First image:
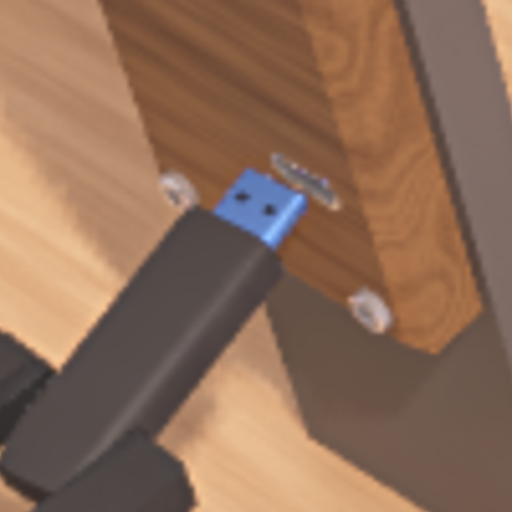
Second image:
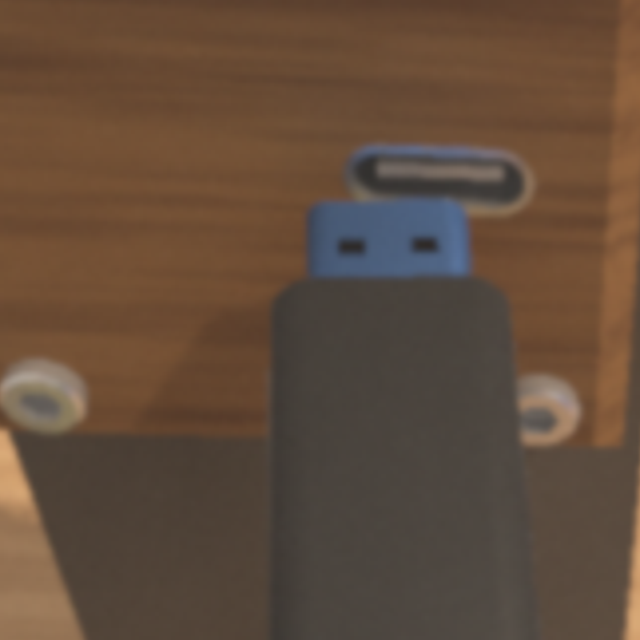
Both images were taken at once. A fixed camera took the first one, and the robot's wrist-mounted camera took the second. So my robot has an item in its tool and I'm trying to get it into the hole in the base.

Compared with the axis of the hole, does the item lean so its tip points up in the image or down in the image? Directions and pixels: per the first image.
up

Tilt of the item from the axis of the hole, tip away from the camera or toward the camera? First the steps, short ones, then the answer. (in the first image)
If it were straight, the item would be seen about 68° from end-on
It's seen about 72° from end-on
Its rear end leans 72 - 68 = 4° away from the camera, so its tip points toward the camera
Final answer: toward

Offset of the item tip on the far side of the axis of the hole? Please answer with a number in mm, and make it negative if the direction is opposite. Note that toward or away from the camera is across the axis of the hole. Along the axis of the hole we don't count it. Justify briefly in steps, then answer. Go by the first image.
The first image: tip at (278, 186), hole at (305, 180)
The second image: tip at (387, 213), hole at (439, 180)
Let g be the gap along the axis, d the offset away from the first image's camera, and s the offset downward in the first image
s ≈ -1.4 mm
In the first image it looks 2.5 mm out along the axis: 0.93 g + 0.37 d = 2.5
In the second image it looks -2.5 mm across the axis (right is positive): -0.56 d + 0.83 s = -2.5
Solving: g = 1.7 mm, d = 2.4 mm
Final answer: +2.4
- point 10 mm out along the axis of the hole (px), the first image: (236, 239)
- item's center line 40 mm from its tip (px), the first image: (44, 484)
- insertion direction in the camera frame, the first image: [0.62, -0.65, 0.44]
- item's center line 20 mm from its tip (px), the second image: (402, 539)
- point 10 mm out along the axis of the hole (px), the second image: (427, 305)
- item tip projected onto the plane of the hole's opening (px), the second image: (389, 194)
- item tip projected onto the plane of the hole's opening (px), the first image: (289, 176)
